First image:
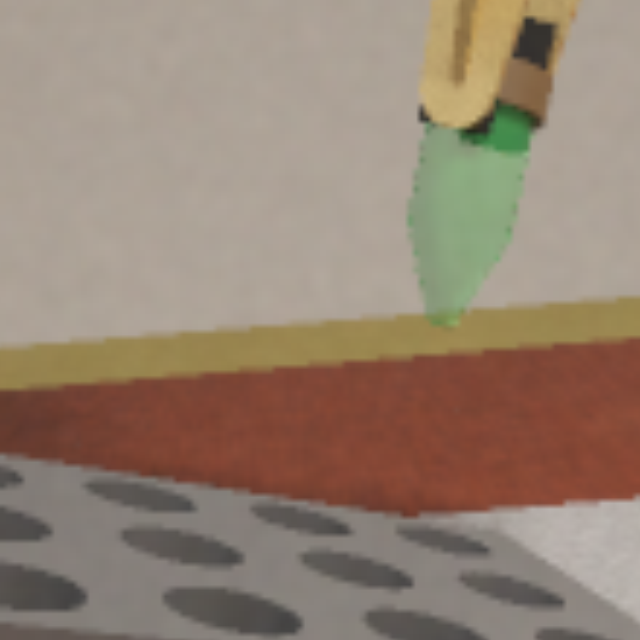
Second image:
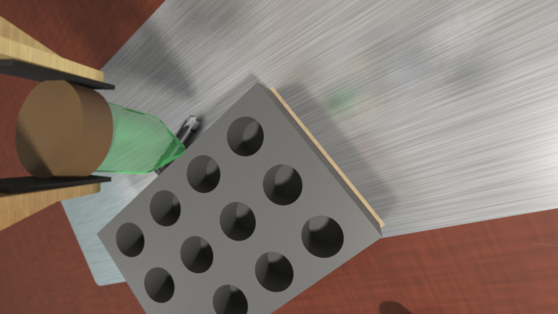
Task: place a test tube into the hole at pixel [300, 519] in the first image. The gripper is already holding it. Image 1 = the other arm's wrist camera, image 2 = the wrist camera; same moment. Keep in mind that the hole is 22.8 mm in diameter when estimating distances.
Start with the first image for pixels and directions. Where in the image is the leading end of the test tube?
[439, 325]
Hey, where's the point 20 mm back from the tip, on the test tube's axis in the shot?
[458, 231]
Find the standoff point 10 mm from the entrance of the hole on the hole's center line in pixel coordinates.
[310, 475]
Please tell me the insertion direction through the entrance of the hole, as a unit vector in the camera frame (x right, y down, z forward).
[-0.24, 0.93, 0.27]
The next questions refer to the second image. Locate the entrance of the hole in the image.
[203, 174]
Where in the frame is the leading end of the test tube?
[179, 149]
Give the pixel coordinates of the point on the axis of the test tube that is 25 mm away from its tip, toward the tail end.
[133, 142]
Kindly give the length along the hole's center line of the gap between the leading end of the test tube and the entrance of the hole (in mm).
46.4
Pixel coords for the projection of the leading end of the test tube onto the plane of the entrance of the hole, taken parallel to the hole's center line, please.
[227, 149]
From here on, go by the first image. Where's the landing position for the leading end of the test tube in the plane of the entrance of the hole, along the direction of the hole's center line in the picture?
[389, 531]
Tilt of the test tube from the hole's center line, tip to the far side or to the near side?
Near side
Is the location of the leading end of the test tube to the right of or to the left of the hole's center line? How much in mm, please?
19.5 mm right
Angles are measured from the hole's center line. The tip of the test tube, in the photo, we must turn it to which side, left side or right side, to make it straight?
left
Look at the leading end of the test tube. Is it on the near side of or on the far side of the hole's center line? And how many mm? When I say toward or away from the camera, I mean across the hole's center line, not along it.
9.5 mm to the far side
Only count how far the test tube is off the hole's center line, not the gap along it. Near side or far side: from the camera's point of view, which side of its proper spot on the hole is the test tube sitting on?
Far side
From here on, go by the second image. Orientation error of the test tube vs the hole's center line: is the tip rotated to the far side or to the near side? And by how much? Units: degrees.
4° to the near side
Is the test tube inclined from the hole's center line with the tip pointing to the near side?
Yes
